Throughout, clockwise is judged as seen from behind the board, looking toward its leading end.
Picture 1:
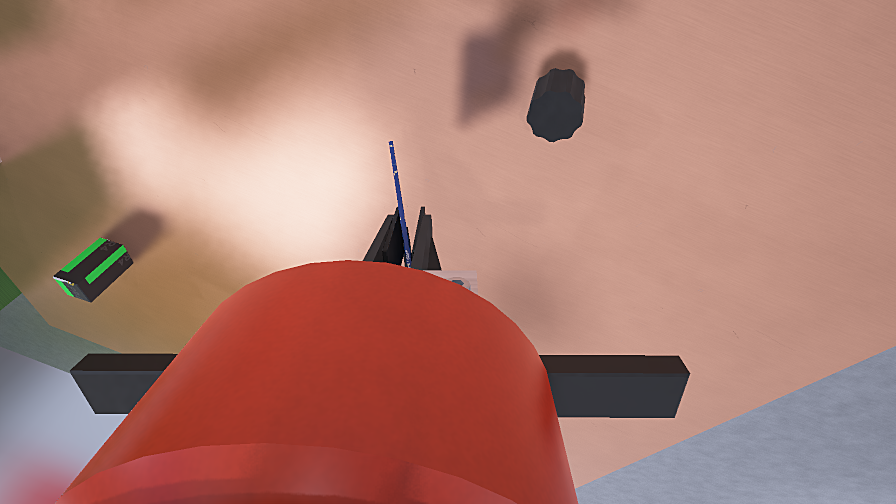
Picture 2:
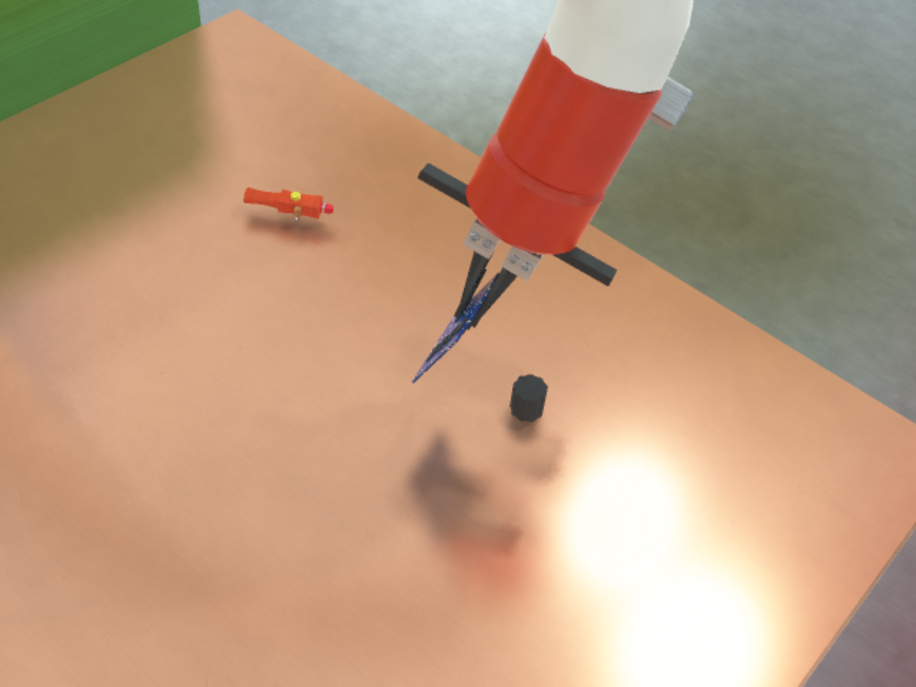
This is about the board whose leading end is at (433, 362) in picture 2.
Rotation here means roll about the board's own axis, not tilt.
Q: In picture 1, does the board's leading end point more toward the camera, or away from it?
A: away

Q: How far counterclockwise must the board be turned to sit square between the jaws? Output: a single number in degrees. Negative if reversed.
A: -11.1

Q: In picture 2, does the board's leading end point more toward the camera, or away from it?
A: toward

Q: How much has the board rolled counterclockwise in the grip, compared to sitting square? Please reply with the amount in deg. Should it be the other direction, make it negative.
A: +11.1
